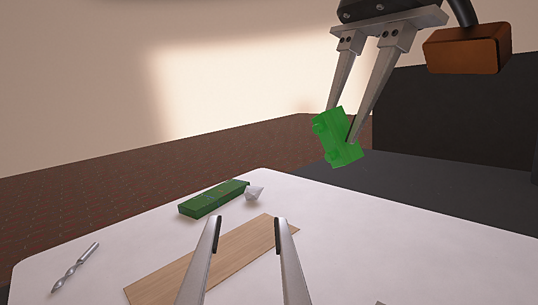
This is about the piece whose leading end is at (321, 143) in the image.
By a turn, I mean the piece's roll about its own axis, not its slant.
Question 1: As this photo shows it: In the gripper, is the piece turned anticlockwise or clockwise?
anticlockwise
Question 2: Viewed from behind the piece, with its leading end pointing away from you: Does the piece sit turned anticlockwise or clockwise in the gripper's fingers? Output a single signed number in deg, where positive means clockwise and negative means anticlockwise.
28.6
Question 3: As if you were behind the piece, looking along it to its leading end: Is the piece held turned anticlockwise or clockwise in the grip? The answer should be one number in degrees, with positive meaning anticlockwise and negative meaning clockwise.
-28.6
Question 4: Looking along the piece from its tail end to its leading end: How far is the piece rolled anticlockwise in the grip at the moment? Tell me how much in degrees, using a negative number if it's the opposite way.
-28.6
